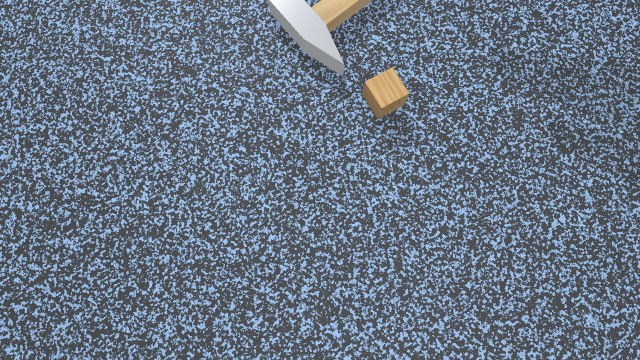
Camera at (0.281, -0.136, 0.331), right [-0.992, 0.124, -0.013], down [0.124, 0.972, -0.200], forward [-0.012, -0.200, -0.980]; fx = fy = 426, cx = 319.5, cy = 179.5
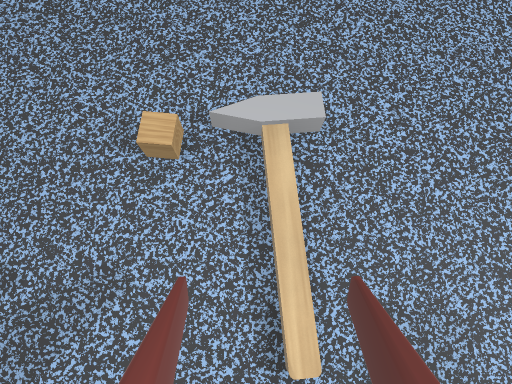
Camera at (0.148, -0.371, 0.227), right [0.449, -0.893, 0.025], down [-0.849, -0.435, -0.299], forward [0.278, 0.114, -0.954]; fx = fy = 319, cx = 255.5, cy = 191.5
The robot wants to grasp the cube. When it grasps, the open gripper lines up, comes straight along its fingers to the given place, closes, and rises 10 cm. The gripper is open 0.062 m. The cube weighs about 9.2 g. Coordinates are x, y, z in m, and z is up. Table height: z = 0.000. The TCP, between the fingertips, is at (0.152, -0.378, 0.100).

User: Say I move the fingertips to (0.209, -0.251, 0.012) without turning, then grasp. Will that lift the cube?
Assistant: Yes

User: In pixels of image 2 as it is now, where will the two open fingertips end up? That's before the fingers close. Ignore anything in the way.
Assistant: (98, 137) and (182, 138)

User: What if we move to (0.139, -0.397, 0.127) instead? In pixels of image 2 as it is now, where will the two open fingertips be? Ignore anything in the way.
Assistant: (204, 364) and (420, 362)

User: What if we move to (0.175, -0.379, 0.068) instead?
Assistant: (223, 248) and (347, 248)

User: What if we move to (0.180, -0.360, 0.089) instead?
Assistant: (187, 211) and (326, 212)

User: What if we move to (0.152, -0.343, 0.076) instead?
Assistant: (132, 255) and (265, 255)

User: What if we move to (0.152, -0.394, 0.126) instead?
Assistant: (219, 314) and (425, 313)

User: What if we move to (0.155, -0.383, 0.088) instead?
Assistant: (207, 290) and (355, 289)

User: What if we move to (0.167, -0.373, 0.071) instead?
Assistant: (205, 256) and (333, 256)
